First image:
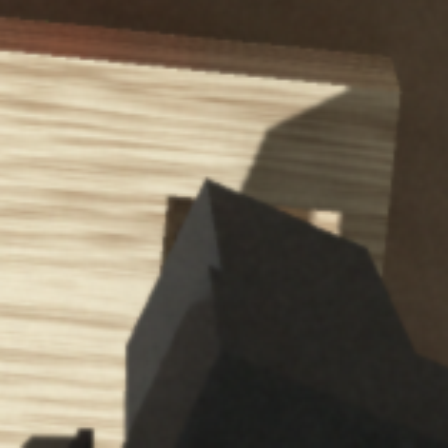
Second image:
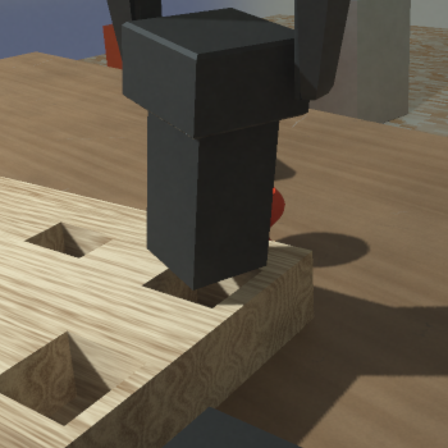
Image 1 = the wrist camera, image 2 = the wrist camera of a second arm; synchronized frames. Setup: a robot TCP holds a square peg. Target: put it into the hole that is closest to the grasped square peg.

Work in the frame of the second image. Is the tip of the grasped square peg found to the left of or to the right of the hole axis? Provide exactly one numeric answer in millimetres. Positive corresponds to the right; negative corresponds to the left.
1.4

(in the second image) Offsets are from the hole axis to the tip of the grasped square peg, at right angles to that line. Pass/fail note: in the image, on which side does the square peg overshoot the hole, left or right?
Right

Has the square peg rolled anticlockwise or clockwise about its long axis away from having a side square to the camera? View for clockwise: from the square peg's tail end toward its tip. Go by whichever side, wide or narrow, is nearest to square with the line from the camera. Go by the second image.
Anticlockwise

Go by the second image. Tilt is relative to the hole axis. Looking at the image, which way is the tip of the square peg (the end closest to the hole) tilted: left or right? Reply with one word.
left

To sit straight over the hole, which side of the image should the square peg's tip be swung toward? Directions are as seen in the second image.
Right

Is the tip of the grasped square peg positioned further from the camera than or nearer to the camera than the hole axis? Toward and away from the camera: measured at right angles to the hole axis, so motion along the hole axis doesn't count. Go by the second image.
Further

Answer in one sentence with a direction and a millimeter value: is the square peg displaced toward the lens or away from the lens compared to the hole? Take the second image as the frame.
It is displaced 1.4 mm away from the lens.

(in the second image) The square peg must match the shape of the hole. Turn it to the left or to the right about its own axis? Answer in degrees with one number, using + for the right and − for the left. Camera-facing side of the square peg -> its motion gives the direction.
20.0

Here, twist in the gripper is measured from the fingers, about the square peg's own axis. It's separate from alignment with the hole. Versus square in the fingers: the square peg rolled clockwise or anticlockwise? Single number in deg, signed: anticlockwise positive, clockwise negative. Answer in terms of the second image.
-26.0

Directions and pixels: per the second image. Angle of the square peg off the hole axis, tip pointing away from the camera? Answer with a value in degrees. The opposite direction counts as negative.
5.4

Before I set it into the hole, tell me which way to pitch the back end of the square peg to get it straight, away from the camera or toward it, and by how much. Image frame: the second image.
Away from the camera by 5.4°
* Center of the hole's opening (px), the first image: x=246, y=292
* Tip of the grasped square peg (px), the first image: x=247, y=295
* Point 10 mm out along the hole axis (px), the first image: x=242, y=322
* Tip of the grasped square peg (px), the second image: x=205, y=256
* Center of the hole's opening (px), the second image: x=202, y=277
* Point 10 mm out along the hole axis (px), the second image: x=199, y=246
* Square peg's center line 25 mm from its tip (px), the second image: x=209, y=178
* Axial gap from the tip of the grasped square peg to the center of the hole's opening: 5.9 mm
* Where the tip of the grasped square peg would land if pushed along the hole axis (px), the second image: x=207, y=275
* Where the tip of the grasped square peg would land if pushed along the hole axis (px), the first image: x=250, y=279

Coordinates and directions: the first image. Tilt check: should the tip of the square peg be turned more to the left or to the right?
right
